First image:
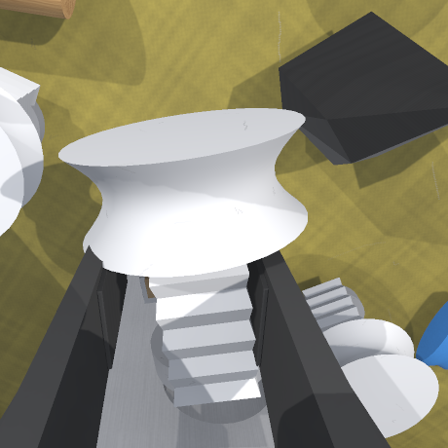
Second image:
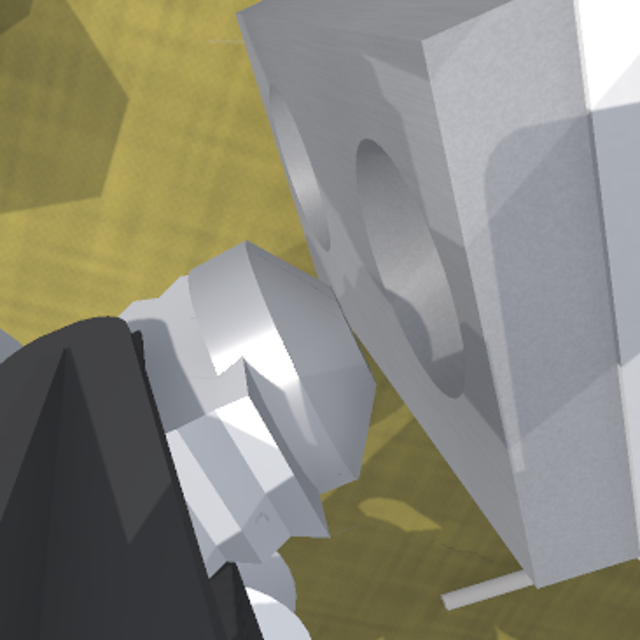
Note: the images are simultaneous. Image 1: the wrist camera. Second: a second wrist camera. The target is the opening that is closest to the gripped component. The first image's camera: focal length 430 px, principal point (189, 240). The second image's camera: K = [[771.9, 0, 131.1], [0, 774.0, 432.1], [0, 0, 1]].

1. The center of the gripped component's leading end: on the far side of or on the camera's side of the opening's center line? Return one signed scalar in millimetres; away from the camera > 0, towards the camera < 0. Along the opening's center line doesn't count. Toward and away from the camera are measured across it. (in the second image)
-6.2
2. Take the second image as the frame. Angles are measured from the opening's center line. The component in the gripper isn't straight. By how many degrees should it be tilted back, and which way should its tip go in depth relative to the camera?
7.9°, tip away from the camera
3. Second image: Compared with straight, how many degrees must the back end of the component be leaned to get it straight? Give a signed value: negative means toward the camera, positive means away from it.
-7.9°
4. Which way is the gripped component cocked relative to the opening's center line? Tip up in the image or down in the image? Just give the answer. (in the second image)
Up
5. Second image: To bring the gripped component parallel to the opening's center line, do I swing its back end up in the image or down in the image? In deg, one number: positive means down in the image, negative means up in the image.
-4.6
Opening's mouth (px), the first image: (218, 375)
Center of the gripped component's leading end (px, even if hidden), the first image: (215, 373)
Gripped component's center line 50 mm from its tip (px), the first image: (189, 191)
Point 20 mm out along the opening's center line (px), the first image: (220, 321)
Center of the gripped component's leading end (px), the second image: (353, 335)
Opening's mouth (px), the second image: (406, 271)
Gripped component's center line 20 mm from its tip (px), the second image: (195, 409)
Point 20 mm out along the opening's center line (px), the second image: (245, 335)
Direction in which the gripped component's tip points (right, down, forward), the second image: [0.86, -0.41, -0.31]
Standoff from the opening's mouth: 8.9 mm
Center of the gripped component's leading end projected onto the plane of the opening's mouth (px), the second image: (431, 305)
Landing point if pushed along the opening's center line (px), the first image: (215, 397)
